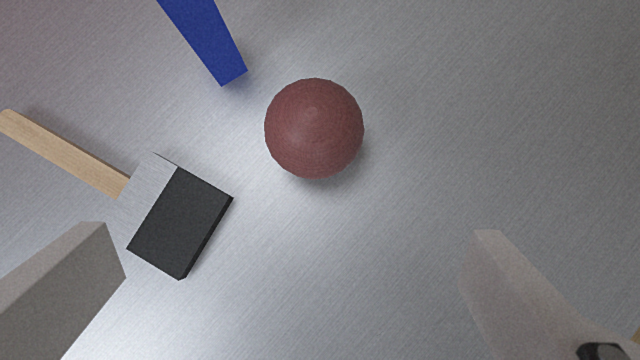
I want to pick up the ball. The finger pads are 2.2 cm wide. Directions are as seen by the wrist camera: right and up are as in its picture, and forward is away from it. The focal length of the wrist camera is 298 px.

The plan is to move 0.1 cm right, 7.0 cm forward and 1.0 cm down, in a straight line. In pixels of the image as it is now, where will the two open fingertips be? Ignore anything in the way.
[205, 239] and [402, 243]

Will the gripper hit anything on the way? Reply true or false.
false

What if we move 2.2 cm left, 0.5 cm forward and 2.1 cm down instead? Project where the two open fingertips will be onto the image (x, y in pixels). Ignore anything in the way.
[59, 311] and [387, 319]

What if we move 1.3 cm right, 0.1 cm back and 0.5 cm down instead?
[155, 269] and [506, 277]

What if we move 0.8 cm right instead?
[143, 251] and [491, 259]

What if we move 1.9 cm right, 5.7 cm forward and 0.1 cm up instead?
[232, 222] and [447, 226]

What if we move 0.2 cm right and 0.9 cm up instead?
[123, 222] and [471, 230]

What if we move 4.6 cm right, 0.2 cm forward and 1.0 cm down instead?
[265, 280] and [606, 288]

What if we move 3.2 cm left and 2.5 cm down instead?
[13, 333] and [359, 342]
